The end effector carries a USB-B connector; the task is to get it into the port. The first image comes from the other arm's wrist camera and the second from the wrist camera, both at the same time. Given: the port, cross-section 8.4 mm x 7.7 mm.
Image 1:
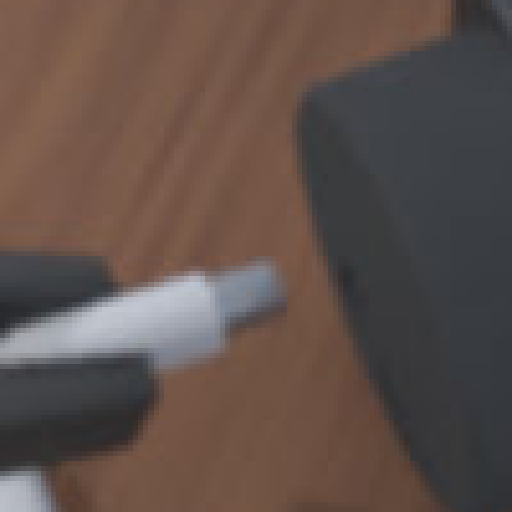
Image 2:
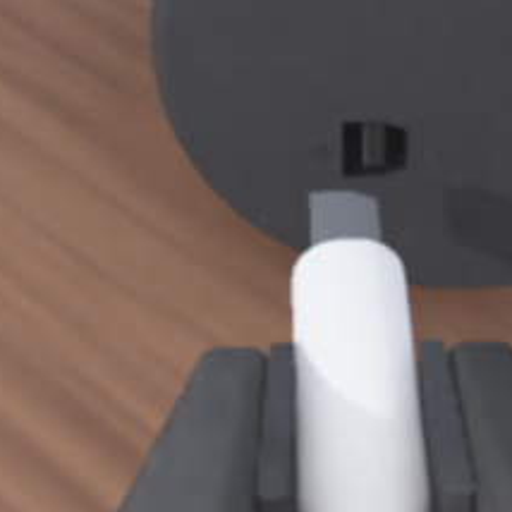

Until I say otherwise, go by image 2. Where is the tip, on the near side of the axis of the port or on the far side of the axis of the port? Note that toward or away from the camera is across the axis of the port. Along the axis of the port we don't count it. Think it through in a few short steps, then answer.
Image 2: tip at (343,219), port at (375,149)
Image 1: tip at (278,291), port at (352,286)
Let g be the gap along the axis, d the offset away from image 2's camera, and s the offset to the right in image 2
s ≈ -3.9 mm
In image 2 it looks 7.4 mm out along the axis: 0.67 g + 0.74 d + 0.01 s = 7.4
In image 1 it looks 12.0 mm out along the axis: 0.98 g + 0.15 d - 0.1 s = 12.0
Solving: g = 12.0 mm, d = -0.8 mm
So: Near side
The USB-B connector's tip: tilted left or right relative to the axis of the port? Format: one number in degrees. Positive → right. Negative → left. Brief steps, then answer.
Tip at (343,219)
30 mm back along its center line: (357,411)
If it were straight, that would be at (350,440)
The difference has a component of 8.6 px right
At about 10.42 px/mm, that's 8.6 / 10.42 = 0.8 mm
Its tail end leans asin(0.8 / 30) = 2° that way, so its tip points left
So: -2
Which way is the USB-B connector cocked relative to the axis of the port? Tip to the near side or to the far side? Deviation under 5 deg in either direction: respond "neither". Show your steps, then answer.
Tip at (343,219)
30 mm back along its center line: (357,411)
If it were straight, that would be at (350,440)
The difference has a component of 26.4 px to the near side
At about 6.07 px/mm, that's 26.4 / 6.07 = 4.3 mm
Its tail end leans asin(4.3 / 30) = 8° that way, so its tip points to the far side
So: Far side
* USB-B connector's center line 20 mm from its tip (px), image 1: (166,326)
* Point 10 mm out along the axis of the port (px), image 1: (297,307)
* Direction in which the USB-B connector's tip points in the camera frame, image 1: [0.90, -0.29, 0.32]
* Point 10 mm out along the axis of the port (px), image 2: (378,210)
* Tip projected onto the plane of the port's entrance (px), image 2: (341,146)
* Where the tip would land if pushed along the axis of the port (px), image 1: (342,267)
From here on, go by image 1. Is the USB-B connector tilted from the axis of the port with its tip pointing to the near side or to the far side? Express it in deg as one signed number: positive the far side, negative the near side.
8
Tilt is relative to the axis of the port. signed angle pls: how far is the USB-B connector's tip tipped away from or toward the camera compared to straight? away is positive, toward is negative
+8°
